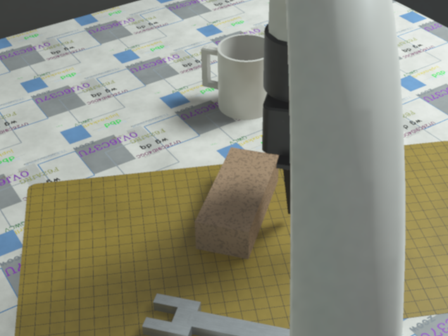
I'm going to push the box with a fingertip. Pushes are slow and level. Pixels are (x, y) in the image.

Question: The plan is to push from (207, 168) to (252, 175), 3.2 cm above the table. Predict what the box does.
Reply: It slides, and turns clockwise by about 25° (seen from above).

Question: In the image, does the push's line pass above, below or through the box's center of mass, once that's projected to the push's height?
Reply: Above it

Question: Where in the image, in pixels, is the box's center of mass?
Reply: (239, 200)

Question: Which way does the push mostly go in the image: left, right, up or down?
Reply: right
